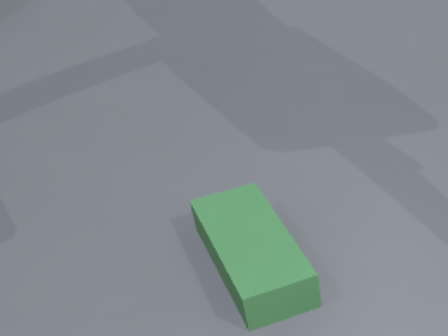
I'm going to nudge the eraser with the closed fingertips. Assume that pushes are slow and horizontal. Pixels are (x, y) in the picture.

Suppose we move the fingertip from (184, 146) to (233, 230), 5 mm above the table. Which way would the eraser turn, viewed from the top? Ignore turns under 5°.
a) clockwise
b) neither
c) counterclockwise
b
